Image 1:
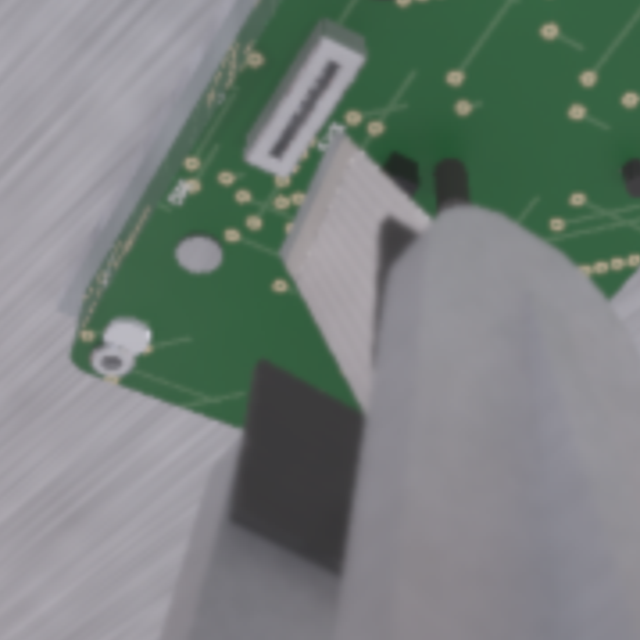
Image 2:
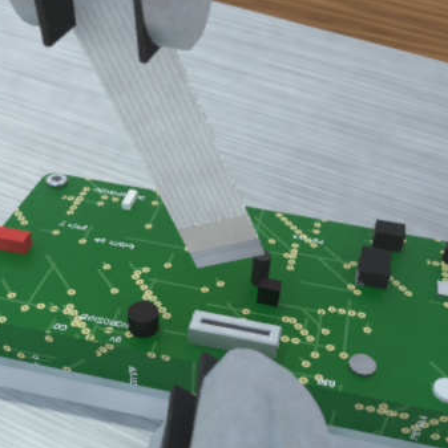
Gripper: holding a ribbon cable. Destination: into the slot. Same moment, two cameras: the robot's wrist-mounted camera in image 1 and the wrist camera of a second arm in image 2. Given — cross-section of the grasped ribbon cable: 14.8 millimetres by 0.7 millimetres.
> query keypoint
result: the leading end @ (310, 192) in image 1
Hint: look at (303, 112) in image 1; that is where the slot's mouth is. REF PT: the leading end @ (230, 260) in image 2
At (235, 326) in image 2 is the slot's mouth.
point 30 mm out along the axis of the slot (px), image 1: (295, 279)
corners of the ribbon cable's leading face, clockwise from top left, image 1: (336, 128), (342, 130), (285, 255), (279, 253)
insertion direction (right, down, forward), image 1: [-0.05, -0.58, 0.82]
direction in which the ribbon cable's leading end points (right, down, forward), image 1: [-0.25, -0.21, 0.95]
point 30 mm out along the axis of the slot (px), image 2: (246, 215)
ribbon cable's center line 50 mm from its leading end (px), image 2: (113, 16)
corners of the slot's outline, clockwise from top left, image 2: (202, 317), (270, 330), (269, 335), (200, 321)
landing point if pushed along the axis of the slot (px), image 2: (225, 323)
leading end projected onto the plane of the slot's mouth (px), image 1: (314, 98)
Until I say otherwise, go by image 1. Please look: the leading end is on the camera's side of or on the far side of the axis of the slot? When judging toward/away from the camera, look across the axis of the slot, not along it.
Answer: camera's side
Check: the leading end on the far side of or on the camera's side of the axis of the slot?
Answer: camera's side
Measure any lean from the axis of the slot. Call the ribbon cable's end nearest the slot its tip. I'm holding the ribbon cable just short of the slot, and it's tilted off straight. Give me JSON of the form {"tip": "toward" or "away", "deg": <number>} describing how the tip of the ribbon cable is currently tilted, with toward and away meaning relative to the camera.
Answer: {"tip": "away", "deg": 23.6}
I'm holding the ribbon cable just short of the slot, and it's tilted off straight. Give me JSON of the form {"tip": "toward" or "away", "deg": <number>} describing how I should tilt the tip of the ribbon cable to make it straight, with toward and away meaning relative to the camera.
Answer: {"tip": "toward", "deg": 23.6}
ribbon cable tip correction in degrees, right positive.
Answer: 10.3
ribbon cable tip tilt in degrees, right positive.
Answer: -10.3
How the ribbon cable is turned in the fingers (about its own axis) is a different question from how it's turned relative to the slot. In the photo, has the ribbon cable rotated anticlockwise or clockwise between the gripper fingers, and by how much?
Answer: It has rotated 8.2° anticlockwise between the fingers.
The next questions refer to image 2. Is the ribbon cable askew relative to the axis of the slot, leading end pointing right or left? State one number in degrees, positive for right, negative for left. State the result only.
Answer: 25.5
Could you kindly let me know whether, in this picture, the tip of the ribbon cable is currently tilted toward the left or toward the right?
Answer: The tip is tilted toward the right.
